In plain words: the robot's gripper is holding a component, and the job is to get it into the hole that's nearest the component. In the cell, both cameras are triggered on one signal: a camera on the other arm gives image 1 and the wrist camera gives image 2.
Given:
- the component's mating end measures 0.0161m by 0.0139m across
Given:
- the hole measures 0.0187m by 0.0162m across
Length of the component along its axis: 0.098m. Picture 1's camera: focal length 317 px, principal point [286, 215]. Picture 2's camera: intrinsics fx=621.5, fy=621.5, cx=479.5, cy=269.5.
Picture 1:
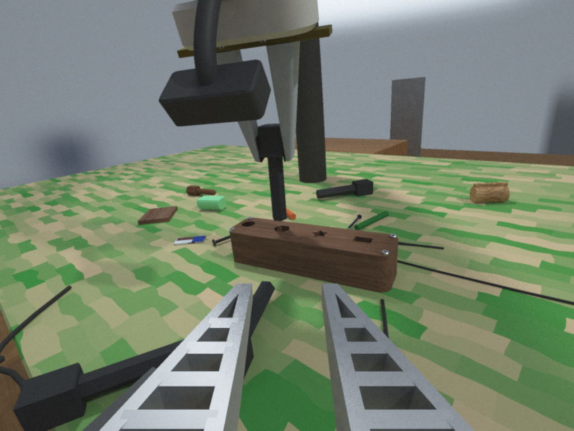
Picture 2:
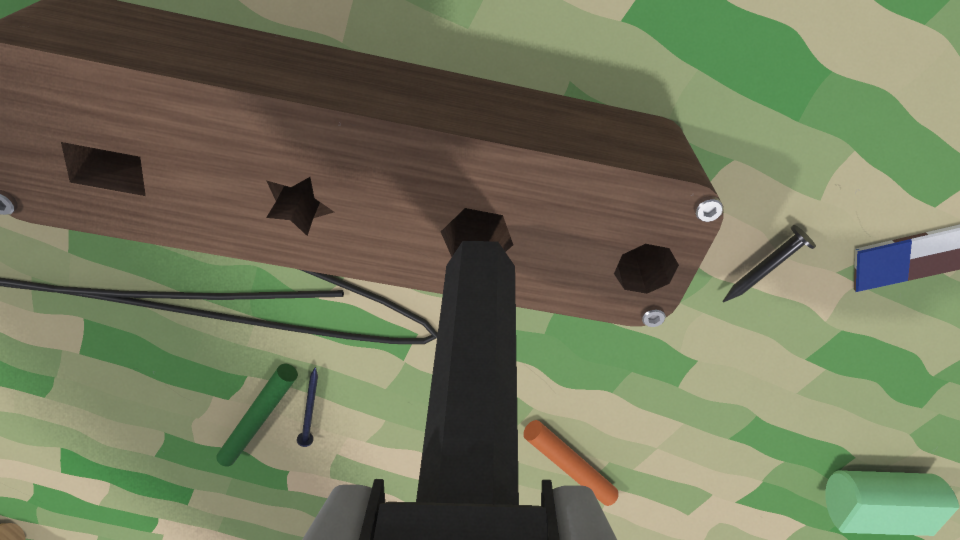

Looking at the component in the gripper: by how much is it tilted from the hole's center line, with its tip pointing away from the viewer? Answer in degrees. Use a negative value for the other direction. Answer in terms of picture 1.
0

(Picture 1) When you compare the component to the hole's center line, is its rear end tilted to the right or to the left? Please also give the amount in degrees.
1 degree right

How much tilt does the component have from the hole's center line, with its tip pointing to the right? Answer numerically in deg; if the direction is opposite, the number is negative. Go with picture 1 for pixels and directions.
-1

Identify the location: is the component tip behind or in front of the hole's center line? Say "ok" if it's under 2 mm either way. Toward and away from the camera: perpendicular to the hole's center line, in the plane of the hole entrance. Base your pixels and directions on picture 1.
ok

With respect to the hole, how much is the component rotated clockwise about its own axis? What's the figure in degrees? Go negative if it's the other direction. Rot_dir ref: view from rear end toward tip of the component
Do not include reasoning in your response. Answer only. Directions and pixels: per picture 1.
-13

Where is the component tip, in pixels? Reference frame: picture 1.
[279, 218]

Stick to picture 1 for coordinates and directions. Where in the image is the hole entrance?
[281, 228]

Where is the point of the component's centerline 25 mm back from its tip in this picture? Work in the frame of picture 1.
[278, 196]

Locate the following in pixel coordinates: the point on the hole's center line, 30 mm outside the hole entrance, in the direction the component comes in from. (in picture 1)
[279, 202]

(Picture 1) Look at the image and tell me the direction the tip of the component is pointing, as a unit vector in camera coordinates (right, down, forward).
[0.07, 0.93, 0.36]

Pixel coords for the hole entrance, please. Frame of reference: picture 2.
[477, 238]

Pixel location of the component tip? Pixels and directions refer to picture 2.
[480, 265]

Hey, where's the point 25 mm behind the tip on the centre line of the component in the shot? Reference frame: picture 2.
[476, 340]

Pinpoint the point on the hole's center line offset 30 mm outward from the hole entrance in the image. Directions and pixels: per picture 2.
[474, 319]

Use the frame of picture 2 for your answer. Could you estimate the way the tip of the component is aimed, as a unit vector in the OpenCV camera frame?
[0.04, -0.61, 0.79]

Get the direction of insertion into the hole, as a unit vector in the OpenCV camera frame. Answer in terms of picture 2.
[0.02, -0.61, 0.79]

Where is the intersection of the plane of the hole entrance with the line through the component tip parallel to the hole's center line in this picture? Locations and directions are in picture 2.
[481, 236]

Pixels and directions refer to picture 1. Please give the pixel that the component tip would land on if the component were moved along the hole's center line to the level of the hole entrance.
[280, 228]

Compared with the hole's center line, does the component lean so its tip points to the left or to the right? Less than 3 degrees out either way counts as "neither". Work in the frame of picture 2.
neither
